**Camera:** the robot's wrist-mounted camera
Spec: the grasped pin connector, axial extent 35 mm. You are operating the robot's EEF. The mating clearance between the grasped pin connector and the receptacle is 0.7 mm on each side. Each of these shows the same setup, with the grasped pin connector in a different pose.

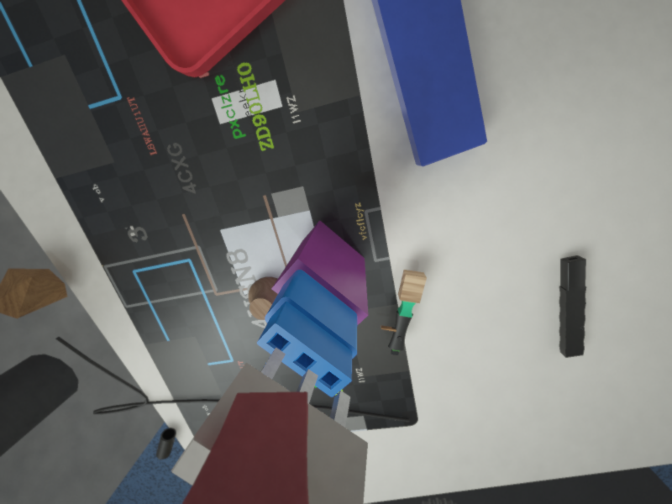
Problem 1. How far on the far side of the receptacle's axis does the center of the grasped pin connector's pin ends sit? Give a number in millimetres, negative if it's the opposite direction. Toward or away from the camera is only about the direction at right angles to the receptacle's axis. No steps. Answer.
-7.3
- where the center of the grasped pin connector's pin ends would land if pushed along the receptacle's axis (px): [316, 347]

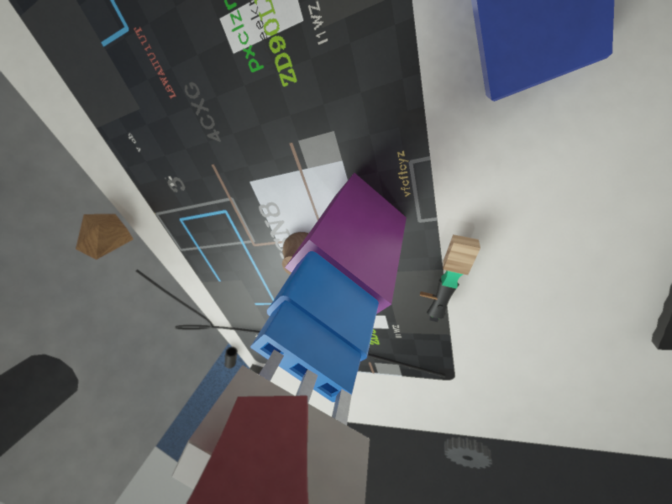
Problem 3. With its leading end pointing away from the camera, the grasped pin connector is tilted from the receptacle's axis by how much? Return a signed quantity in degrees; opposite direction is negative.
18
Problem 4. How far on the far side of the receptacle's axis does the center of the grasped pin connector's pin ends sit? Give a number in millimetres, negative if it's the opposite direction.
-5.6
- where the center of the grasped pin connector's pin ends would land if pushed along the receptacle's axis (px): [313, 366]
